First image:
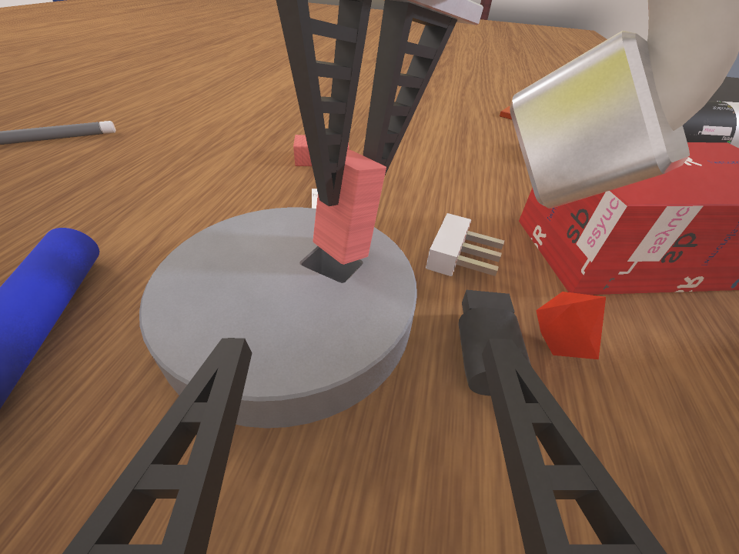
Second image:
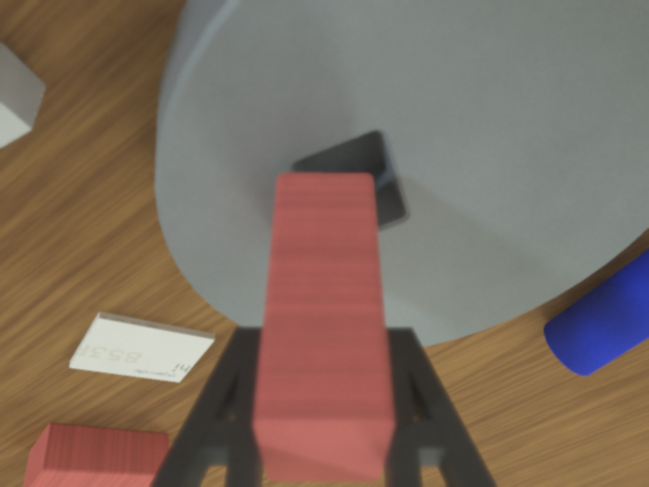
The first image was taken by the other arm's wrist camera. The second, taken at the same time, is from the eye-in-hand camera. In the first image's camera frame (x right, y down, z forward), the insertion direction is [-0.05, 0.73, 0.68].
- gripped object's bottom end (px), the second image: (324,220)
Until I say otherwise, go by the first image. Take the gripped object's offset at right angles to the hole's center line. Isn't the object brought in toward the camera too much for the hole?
No
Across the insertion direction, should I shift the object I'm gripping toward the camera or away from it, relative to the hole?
I should shift it toward the camera.
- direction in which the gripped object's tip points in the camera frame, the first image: [-0.18, 0.82, 0.54]
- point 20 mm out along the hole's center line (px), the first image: (330,225)
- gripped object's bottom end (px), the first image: (340,248)
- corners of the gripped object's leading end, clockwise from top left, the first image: (311,241), (338,234), (369,256), (342,264)
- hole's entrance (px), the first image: (331,262)
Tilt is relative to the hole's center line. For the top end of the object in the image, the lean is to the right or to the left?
right
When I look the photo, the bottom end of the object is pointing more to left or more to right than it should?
left
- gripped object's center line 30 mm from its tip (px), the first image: (350,183)
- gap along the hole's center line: 3.8 mm
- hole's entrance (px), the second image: (354,194)
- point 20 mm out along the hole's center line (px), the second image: (385,280)
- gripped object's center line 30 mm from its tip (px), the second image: (324,381)
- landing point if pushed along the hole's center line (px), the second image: (320,205)
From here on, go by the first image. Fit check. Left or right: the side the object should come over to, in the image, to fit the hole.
Left
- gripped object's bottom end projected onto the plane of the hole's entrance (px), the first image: (340,255)
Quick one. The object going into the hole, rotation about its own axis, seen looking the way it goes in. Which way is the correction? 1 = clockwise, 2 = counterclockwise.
2
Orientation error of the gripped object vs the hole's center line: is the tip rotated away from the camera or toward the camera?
toward
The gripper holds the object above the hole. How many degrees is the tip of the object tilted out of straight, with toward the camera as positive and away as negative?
+9°
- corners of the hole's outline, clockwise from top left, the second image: (290,166), (382,129), (408,218), (332,247)
